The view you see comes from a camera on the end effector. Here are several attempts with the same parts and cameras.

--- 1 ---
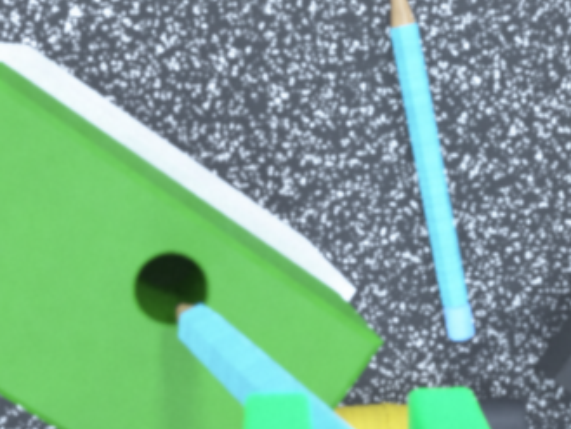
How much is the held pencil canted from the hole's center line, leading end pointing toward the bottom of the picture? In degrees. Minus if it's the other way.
0
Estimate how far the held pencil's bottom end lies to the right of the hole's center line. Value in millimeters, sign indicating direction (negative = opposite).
1.0
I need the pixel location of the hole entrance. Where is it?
(171, 289)

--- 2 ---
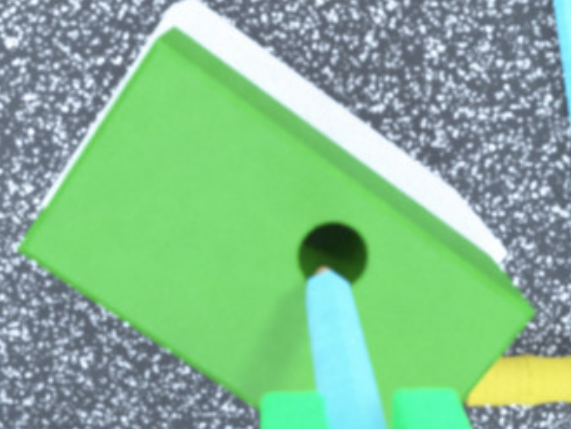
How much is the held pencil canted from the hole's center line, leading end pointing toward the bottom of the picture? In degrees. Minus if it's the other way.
0
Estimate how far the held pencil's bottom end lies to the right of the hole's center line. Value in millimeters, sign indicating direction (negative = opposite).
-2.2
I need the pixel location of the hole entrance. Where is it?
(333, 257)

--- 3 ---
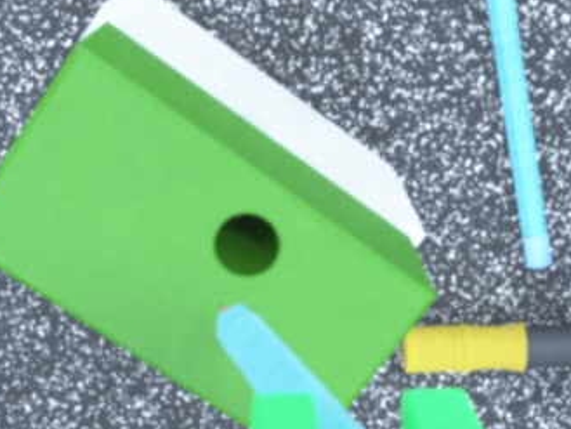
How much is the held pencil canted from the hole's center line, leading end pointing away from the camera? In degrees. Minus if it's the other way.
8
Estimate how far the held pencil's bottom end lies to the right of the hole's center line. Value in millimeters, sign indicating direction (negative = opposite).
-3.7
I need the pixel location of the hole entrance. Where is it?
(246, 246)

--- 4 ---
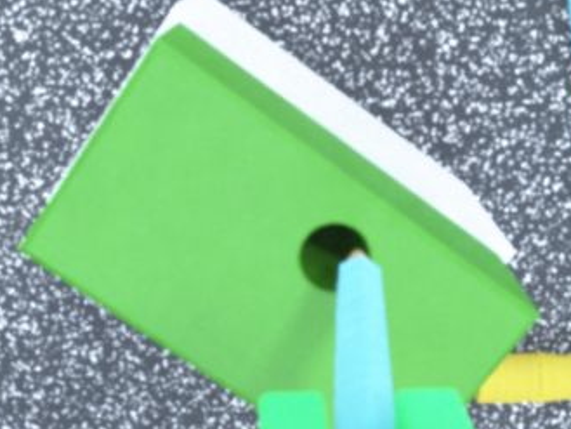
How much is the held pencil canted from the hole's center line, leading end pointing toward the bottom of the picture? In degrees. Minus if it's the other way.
-1
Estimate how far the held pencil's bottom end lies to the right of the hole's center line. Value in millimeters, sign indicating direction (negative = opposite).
3.5
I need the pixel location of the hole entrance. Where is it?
(335, 258)

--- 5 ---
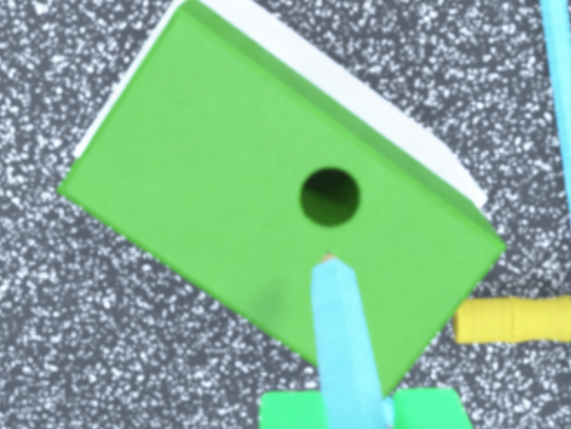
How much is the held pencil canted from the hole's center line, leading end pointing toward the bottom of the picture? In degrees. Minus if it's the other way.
0
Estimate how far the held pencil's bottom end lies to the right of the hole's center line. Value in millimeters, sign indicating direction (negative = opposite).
-2.2
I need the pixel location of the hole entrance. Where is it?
(330, 198)

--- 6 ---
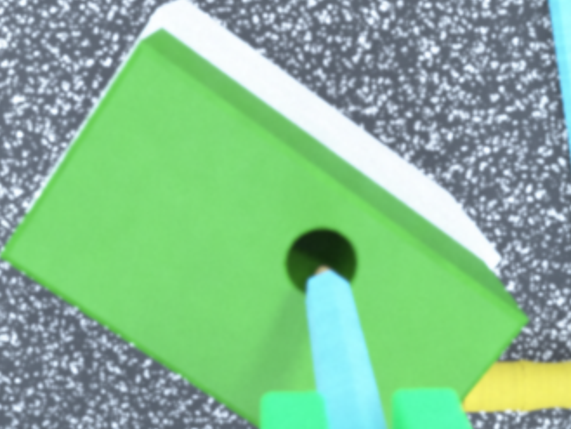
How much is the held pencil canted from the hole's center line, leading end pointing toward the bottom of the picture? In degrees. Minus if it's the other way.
0
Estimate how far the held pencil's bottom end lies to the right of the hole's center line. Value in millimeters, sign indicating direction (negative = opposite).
0.0
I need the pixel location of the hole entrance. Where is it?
(321, 264)

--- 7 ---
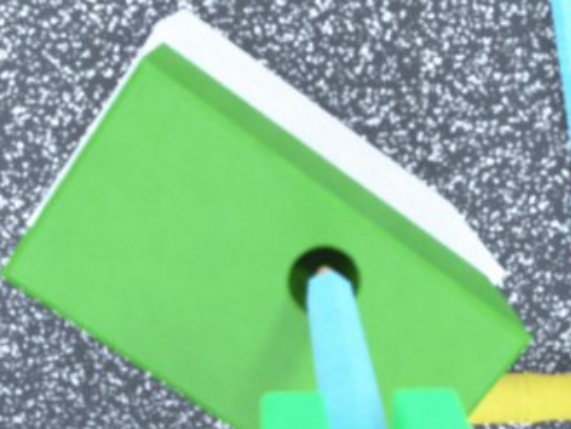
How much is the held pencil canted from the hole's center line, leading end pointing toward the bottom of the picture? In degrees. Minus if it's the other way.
0
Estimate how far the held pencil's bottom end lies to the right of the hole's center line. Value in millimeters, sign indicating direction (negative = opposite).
-0.1
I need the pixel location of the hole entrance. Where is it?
(324, 282)

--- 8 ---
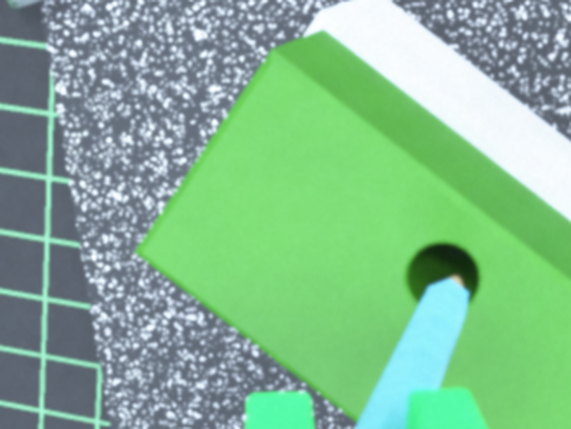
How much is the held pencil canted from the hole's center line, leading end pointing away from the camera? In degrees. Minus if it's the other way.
2
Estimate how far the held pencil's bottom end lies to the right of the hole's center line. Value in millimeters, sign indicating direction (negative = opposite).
2.2
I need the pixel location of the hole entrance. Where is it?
(442, 278)
